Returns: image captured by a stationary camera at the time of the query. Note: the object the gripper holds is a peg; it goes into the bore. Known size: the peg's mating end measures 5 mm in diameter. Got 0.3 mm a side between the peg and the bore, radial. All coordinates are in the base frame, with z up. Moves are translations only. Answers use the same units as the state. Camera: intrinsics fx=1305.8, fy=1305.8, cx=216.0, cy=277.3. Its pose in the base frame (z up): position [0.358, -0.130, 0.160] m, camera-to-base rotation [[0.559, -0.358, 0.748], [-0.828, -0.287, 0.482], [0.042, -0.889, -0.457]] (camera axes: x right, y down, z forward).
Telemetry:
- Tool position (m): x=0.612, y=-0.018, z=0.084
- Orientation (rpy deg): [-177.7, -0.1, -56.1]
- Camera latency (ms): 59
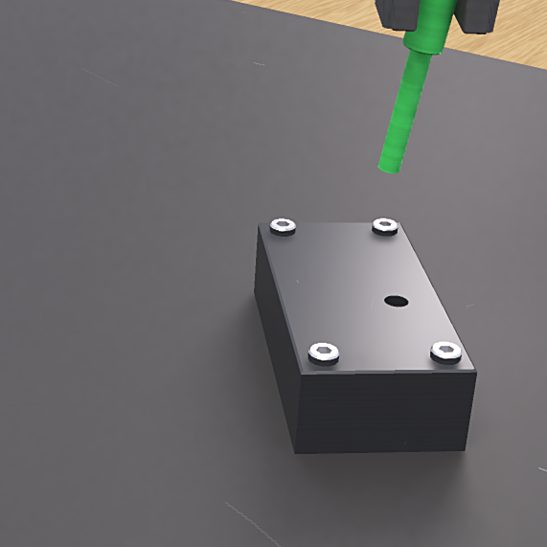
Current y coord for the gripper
-0.018

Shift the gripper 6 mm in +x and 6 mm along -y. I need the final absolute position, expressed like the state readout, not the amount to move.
x=0.618, y=-0.024, z=0.084

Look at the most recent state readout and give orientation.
[-177.7, -0.1, -56.1]

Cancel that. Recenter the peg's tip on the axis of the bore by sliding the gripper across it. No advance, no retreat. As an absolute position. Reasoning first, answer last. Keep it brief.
Now at x=0.612, y=-0.018, z=0.084
Move by x=-0.007, y=-0.009, z=0.000
x: 0.612 - 0.007 = 0.605
y: -0.018 - 0.009 = -0.027
z: 0.084 + 0.000 = 0.084
=> x=0.605, y=-0.027, z=0.084
